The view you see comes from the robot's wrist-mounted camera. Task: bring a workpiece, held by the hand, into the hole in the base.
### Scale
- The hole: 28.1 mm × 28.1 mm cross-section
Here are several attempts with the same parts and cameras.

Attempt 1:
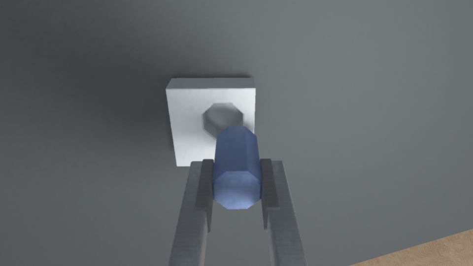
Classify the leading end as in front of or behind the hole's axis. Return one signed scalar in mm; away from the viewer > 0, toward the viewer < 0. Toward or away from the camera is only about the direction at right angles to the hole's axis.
9.1
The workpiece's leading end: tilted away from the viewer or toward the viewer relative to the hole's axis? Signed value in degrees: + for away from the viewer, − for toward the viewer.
0
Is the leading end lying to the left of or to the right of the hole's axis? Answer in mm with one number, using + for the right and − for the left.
9.9
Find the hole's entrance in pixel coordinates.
[223, 122]

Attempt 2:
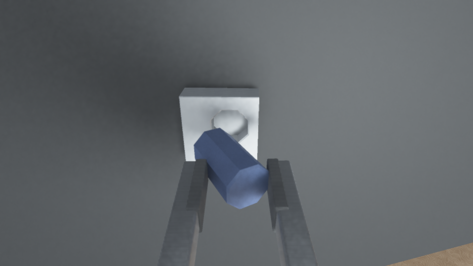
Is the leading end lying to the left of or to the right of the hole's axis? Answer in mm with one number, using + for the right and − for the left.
-9.6
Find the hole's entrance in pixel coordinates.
[229, 127]

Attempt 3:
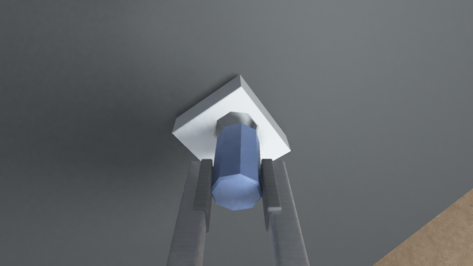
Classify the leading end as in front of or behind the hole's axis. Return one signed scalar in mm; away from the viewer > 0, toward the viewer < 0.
2.3
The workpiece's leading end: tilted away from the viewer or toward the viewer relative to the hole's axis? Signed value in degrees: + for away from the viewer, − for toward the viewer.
-2
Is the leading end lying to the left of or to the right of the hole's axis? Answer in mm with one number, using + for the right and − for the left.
1.5
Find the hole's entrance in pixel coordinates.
[235, 130]

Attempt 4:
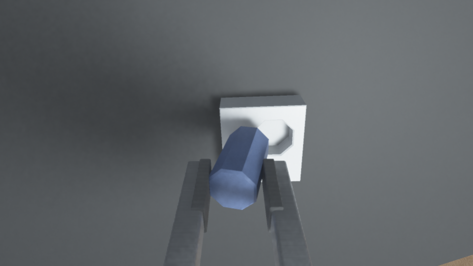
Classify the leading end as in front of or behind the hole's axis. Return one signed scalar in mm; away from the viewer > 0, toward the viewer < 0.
-5.6
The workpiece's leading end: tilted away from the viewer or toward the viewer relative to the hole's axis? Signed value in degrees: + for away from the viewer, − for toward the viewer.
0
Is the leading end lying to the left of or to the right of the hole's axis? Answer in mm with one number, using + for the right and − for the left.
-16.9
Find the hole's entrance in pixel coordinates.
[273, 138]
